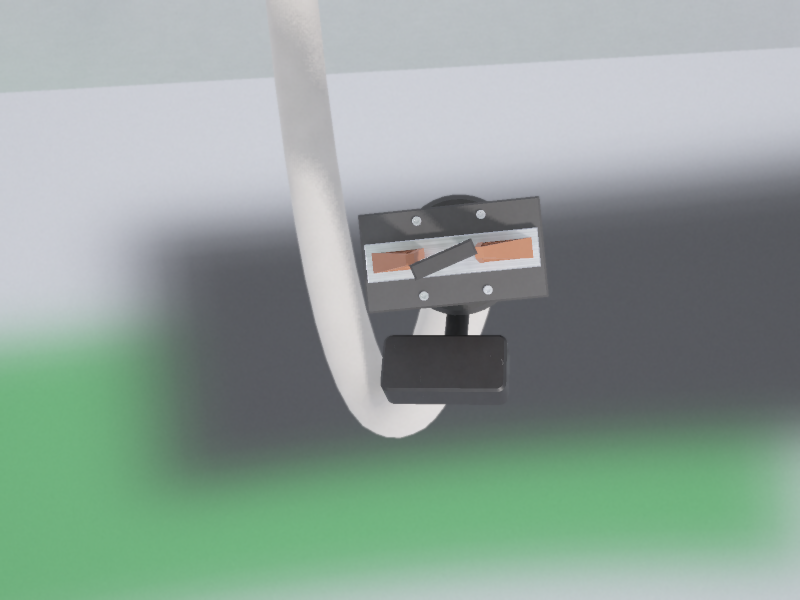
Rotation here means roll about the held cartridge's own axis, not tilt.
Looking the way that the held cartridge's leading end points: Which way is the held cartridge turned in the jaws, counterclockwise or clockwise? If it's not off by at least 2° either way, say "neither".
clockwise
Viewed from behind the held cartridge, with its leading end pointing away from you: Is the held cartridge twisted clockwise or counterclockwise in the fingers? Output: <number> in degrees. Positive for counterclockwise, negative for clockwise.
-17.9
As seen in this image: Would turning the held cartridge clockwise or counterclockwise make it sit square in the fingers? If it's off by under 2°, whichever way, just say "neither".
clockwise
